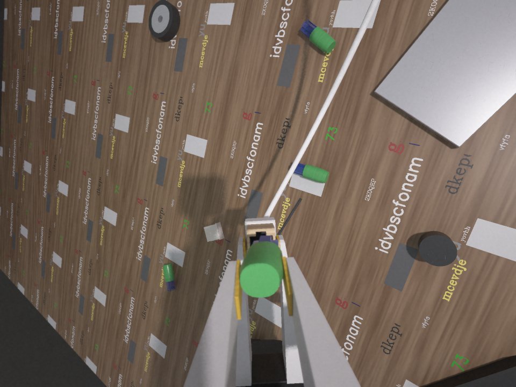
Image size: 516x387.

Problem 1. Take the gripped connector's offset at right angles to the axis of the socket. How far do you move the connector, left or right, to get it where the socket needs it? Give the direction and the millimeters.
2.3 mm left
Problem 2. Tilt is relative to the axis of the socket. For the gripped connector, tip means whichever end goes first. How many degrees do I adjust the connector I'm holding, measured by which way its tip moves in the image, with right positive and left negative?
-5°
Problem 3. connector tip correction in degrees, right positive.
-5
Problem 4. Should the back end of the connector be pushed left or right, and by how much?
Right, 5°
